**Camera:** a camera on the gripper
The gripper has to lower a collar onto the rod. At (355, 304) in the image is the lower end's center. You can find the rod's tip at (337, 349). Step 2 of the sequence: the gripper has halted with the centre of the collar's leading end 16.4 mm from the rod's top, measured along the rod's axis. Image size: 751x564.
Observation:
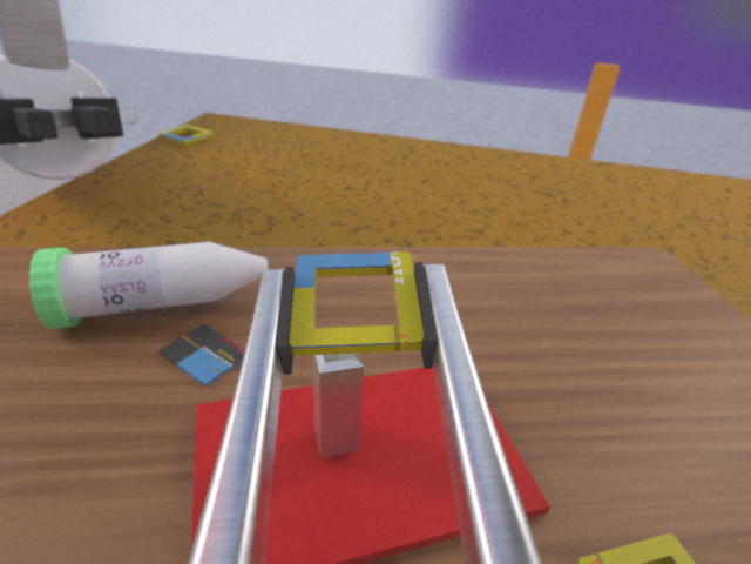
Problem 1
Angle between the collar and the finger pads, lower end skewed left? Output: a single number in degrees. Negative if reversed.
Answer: 0
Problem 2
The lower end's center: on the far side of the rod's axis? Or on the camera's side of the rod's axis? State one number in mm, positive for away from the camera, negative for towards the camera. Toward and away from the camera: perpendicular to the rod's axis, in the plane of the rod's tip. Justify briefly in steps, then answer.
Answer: Lower end at (355, 304), rod at (337, 349)
Gap along the axis ≈ 16.4 mm
Pushed straight on, it lands at (354, 346)
Its miss has a component of 3.7 px away from the camera
Scale that way ≈ 2.2 px/mm
Offset = 3.7 / 2.2 = 1.7 mm
So: 1.7
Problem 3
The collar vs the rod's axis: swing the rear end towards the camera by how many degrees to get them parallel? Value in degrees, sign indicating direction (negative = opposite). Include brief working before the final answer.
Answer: Lower end at (355, 304)
10 mm back along its center line: (355, 280)
If it were straight, that would be at (357, 276)
The difference has a component of 3.7 px towards the camera
At about 2.01 px/mm, that's 3.7 / 2.01 = 1.8 mm
Its rear end leans asin(1.8 / 10) = 10° that way, so its lower end points away from the camera
So: -10
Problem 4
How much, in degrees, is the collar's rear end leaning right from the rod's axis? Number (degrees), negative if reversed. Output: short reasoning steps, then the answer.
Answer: Lower end at (355, 304)
10 mm back along its center line: (355, 280)
If it were straight, that would be at (357, 276)
The difference has a component of 2.0 px left
At about 3.59 px/mm, that's 2.0 / 3.59 = 0.6 mm
Its rear end leans asin(0.6 / 10) = 3° that way, so its lower end points right
So: -3
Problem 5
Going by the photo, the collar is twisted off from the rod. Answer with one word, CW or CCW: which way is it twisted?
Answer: CW
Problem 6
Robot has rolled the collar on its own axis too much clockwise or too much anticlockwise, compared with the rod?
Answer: clockwise
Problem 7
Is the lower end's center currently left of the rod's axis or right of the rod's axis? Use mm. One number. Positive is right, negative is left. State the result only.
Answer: 5.1
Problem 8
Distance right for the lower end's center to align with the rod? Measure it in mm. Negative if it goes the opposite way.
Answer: -5.1
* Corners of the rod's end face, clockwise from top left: (319, 341), (349, 337), (356, 358), (325, 362)
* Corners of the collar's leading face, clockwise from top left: (298, 265), (409, 261), (423, 351), (290, 356)
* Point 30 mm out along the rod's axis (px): (338, 267)
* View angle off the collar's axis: 42°
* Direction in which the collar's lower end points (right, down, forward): [-0.01, 0.71, 0.71]
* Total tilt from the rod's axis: 11°
